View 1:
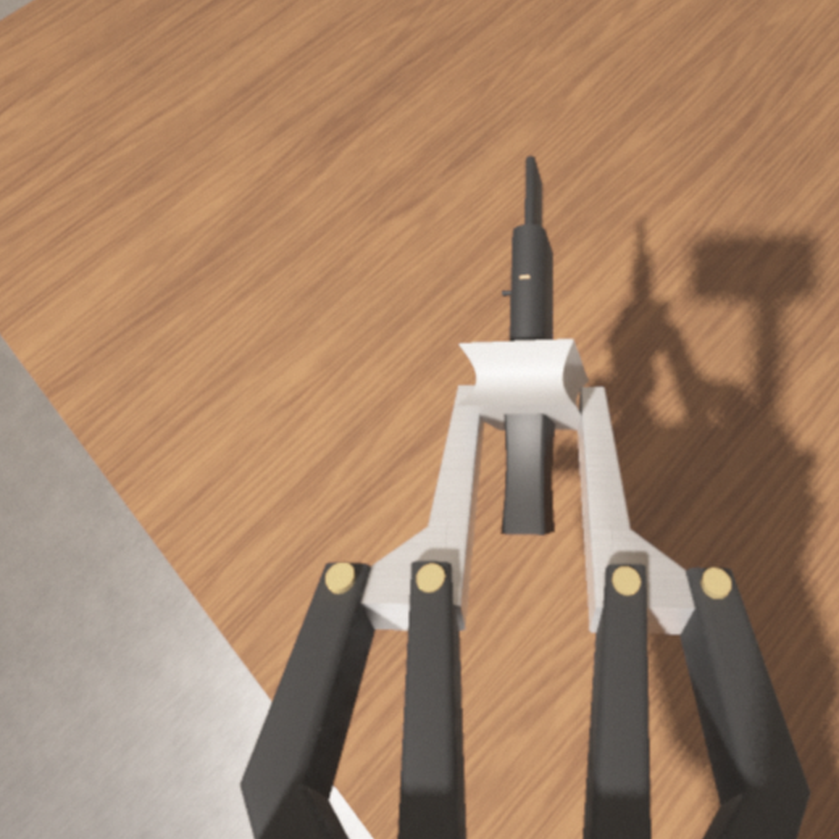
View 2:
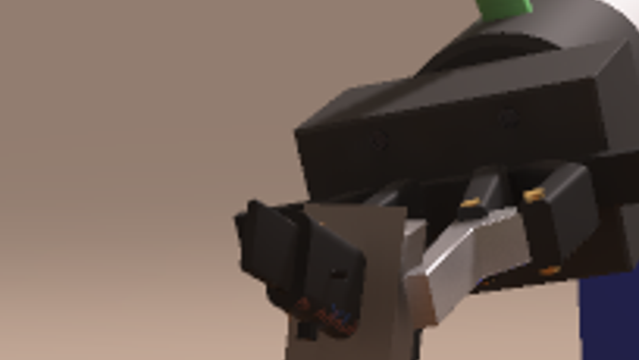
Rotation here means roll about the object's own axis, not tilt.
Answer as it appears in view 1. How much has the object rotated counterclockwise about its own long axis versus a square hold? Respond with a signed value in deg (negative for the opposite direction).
10
